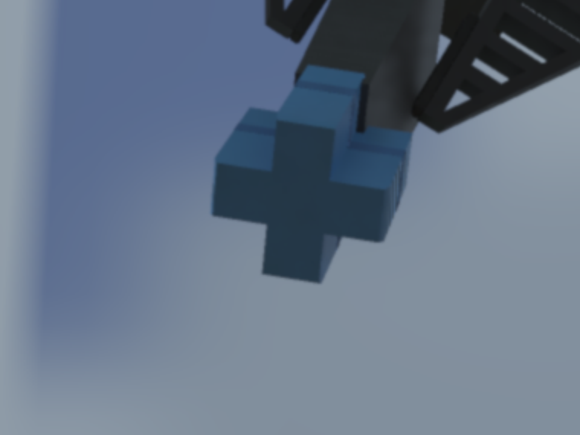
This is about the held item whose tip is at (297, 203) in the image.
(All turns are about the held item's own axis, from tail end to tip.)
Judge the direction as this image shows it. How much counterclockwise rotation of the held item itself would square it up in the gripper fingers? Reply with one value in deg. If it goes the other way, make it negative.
-24.8
